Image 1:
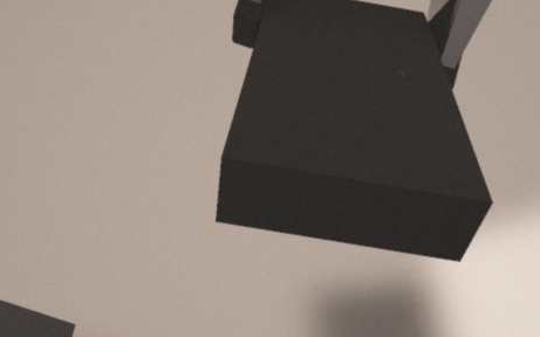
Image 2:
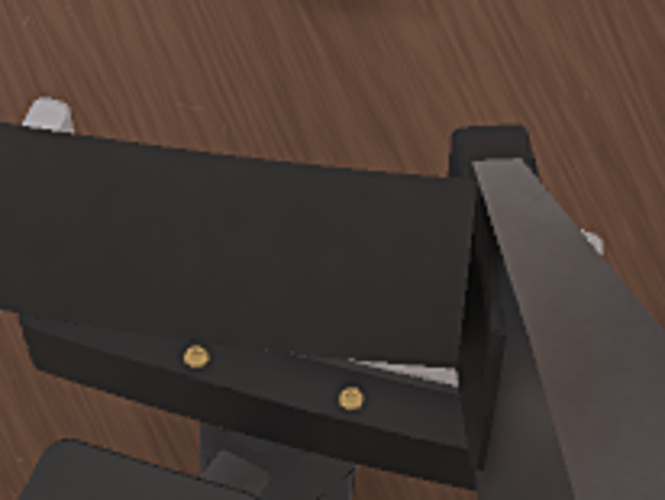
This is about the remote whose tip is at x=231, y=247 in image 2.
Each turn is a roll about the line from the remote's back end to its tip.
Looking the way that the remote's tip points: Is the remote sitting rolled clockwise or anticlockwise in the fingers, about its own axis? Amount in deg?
8° clockwise

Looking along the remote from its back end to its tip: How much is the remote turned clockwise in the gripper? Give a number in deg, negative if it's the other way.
8

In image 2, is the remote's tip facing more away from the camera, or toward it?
Away

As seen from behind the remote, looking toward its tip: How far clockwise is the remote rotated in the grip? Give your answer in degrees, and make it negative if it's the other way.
8
